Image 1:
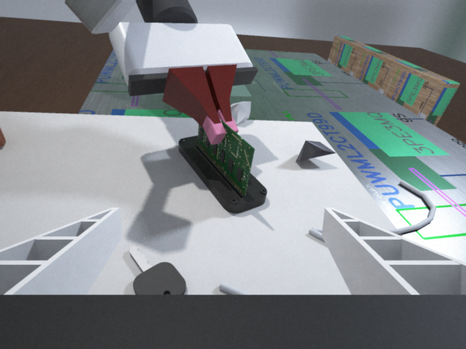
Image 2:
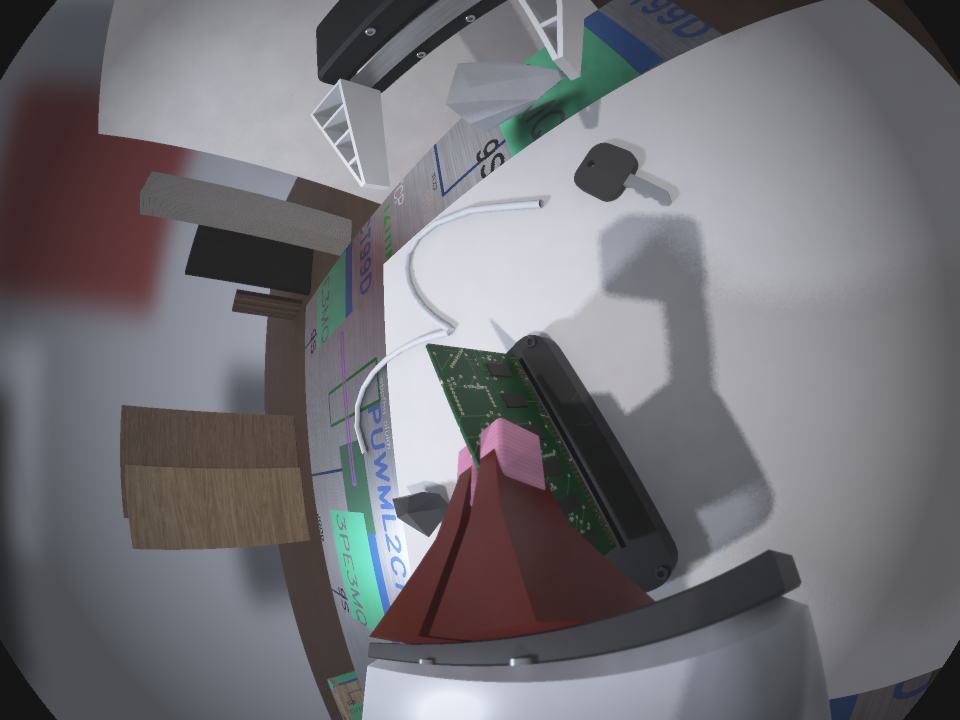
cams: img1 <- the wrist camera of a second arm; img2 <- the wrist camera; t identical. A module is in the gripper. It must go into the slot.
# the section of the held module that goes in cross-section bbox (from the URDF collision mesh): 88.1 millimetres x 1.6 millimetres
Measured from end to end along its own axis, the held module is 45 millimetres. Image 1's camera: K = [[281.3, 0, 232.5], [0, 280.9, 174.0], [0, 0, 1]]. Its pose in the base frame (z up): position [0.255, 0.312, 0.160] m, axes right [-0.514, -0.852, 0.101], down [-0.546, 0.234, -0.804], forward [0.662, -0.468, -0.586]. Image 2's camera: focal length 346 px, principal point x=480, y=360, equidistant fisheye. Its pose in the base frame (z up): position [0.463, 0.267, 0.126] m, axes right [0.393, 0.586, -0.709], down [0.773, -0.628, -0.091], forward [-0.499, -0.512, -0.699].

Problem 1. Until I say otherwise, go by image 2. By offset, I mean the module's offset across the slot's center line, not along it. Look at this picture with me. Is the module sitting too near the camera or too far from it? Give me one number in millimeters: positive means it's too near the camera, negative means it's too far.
-1.6 mm
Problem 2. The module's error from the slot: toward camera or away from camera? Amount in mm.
Away from camera, 1.6 mm.
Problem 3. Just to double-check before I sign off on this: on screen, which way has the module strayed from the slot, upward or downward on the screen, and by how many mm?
Upward, 1.8 mm
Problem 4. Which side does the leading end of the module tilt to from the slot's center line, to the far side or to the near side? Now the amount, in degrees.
near side, 2°
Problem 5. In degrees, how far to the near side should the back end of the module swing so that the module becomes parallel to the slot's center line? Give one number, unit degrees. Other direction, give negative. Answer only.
2
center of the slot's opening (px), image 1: x=216, y=169
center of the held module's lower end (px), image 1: x=218, y=167
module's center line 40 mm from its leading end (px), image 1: x=223, y=128
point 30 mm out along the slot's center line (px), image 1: x=218, y=140
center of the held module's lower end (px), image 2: x=562, y=444
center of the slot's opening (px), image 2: x=570, y=447
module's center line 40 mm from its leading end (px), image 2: x=487, y=458
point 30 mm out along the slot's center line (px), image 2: x=522, y=457
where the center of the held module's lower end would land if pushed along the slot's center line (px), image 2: x=566, y=443
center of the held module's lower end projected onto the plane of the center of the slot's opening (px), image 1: x=218, y=170
